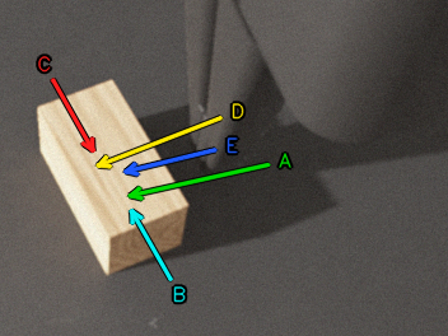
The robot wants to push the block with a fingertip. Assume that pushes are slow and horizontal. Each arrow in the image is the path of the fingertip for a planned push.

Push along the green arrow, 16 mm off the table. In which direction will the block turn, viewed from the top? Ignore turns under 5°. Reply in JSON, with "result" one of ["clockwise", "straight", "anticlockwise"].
{"result": "clockwise"}
